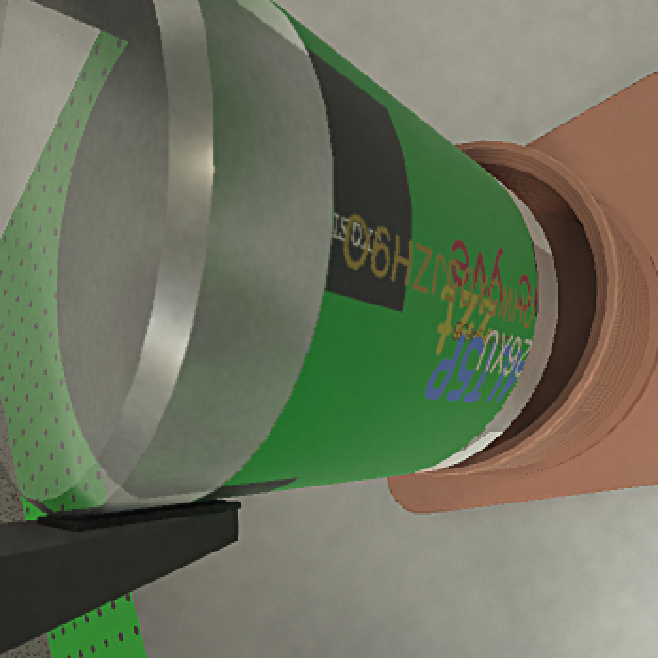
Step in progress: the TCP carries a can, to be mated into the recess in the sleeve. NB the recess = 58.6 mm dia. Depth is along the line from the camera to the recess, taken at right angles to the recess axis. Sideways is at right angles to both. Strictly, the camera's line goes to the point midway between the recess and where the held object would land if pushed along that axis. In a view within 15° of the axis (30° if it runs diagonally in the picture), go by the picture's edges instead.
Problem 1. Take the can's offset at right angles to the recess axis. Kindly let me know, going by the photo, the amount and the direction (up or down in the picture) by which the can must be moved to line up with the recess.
Up, 3.8 mm
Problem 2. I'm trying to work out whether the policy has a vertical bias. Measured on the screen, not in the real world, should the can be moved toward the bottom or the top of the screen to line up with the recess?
Top
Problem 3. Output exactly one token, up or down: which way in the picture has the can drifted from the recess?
down
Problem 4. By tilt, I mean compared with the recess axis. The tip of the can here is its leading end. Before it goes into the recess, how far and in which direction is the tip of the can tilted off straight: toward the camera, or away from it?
2° toward the camera
